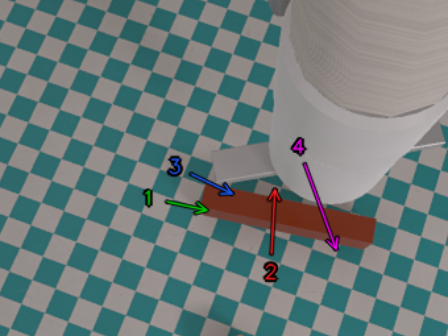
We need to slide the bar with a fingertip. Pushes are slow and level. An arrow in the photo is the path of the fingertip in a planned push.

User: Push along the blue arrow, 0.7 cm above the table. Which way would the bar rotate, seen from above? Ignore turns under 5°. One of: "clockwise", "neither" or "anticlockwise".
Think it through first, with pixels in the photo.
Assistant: The push goes from [190, 174] to [232, 193].
In the photo, it goes mostly right.
The center of mass is at [286, 217].
The push's line passes through the center of mass.
Pushing right, through the center of mass, slides it with almost no turn.
Answer: neither
